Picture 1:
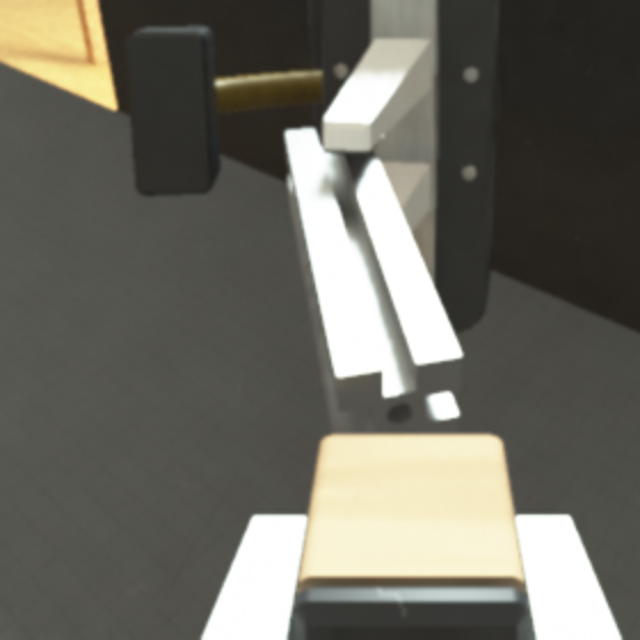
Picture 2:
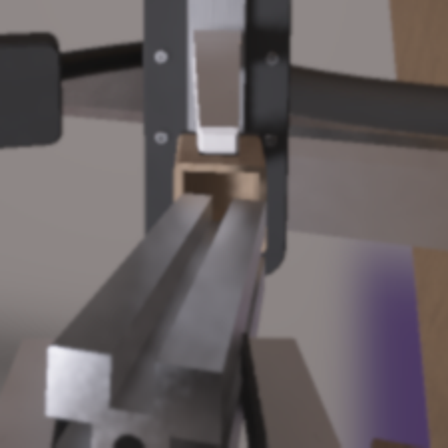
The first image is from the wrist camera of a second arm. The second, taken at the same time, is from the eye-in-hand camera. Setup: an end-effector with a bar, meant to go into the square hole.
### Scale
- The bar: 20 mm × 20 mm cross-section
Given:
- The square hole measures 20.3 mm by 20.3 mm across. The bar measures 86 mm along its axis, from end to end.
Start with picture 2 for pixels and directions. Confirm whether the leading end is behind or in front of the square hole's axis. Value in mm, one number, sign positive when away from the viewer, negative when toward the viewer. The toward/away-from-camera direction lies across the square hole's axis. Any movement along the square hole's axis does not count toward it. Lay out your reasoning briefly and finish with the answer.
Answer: Picture 2: leading end at (222, 240), square hole at (220, 208)
Picture 1: leading end at (399, 414), square hole at (411, 510)
Let g be the gap along the axis, d the offset away from picture 2's camera, and s the offset to the right in picture 2
s ≈ 0.3 mm
In picture 2 it looks 7.2 mm out along the axis: 0.45 g + 0.89 d = 7.2
In picture 1 it looks 13.7 mm out along the axis: 0.7 g - 0.03 d - 0.71 s = 13.7
Solving: g = 19.8 mm, d = -1.9 mm
=> -1.9

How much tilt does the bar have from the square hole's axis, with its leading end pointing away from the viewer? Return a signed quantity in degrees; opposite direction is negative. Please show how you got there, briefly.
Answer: Leading end at (222, 240)
50 mm back along its center line: (186, 324)
If it were straight, that would be at (227, 403)
The difference has a component of 69.3 px toward the viewer
At about 5.65 px/mm, that's 69.3 / 5.65 = 12.3 mm
Its back end leans asin(12.3 / 50) = 14° that way, so its leading end points away from the viewer
=> 14

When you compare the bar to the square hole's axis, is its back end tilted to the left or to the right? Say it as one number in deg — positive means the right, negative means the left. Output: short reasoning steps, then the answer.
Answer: Leading end at (222, 240)
50 mm back along its center line: (186, 324)
If it were straight, that would be at (227, 403)
The difference has a component of 39.2 px to the left
At about 6.16 px/mm, that's 39.2 / 6.16 = 6.4 mm
Its back end leans asin(6.4 / 50) = 7° that way, so its leading end points to the right
=> -7

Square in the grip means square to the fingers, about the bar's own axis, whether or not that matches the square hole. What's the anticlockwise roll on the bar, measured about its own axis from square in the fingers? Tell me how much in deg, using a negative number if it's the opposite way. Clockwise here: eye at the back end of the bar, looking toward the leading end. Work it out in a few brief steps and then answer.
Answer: Across its leading end, its midline runs from (180, 236) to (265, 245)
Square in the fingers, that would run from (180, 238) to (265, 243)
So it's rolled about 3° clockwise
=> -3
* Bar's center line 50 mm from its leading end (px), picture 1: (348, 239)
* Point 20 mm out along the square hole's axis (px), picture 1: (411, 412)
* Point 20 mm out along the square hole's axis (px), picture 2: (221, 248)
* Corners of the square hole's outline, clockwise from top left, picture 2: (182, 170), (259, 173), (258, 245), (182, 242)
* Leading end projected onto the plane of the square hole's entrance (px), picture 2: (220, 201)
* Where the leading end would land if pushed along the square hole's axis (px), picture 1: (397, 511)
